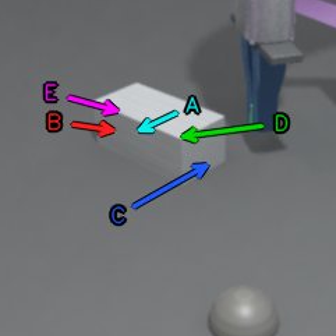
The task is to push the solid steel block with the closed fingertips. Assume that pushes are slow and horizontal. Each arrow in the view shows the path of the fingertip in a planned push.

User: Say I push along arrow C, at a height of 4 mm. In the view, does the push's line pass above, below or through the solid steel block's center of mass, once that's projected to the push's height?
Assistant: Below it

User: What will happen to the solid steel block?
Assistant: It slides, and turns counterclockwise by about 35° (seen from above).
